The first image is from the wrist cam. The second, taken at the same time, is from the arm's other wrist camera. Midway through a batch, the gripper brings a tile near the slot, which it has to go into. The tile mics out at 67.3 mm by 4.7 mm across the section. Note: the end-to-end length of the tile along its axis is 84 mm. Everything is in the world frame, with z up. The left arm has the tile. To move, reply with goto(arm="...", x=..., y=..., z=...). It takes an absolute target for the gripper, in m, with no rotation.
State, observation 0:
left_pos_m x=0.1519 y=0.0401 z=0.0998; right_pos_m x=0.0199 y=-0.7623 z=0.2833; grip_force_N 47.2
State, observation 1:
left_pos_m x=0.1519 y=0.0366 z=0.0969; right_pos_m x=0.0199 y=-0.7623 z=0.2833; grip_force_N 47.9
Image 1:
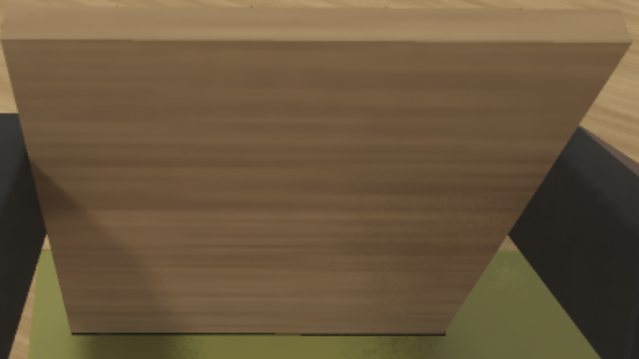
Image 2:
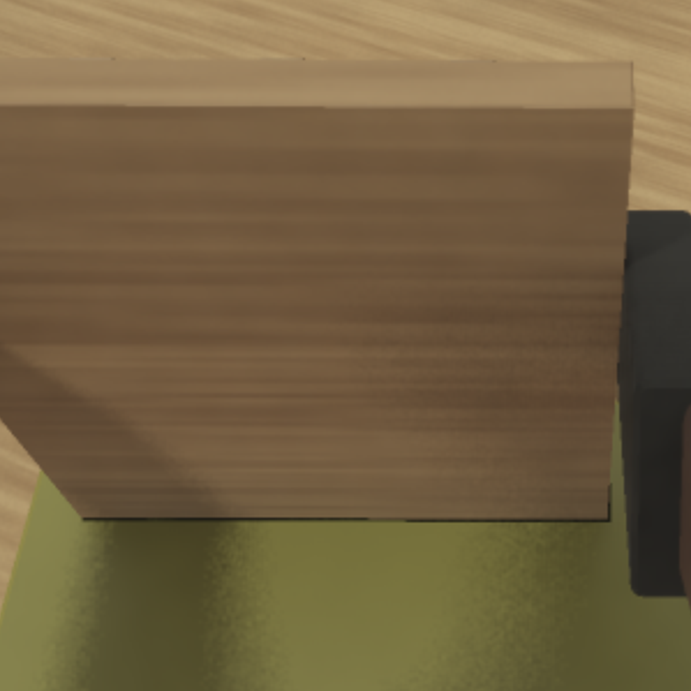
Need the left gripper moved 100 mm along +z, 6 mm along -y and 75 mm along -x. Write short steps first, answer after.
Now at x=0.1519 y=0.0366 z=0.0969
Move by x=-0.0750 y=-0.0060 z=0.1000
x: 0.1519 - 0.0750 = 0.0769
y: 0.0366 - 0.0060 = 0.0306
z: 0.0969 + 0.1000 = 0.1969
Answer: goto(arm="left", x=0.0769, y=0.0306, z=0.1969)
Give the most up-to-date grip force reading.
47.9 N
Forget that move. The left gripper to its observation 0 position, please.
goto(arm="left", x=0.1519, y=0.0401, z=0.0998)
